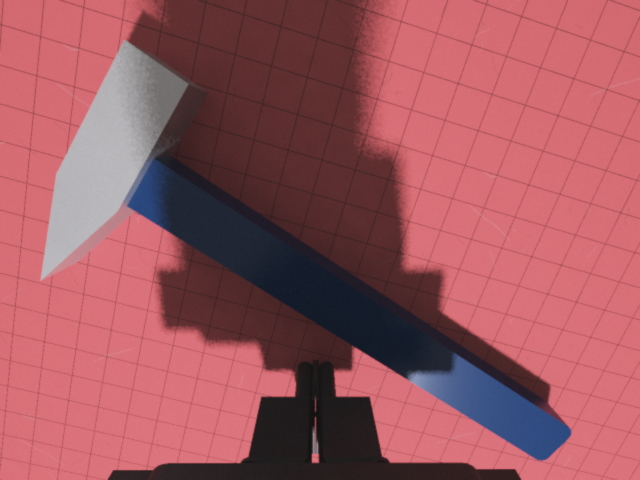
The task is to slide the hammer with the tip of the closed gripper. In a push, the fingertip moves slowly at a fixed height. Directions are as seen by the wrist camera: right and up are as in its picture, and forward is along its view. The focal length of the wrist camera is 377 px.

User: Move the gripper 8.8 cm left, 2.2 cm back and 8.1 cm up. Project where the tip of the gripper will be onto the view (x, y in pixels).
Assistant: (72, 183)

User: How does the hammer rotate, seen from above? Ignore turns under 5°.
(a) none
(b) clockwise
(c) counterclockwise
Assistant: b
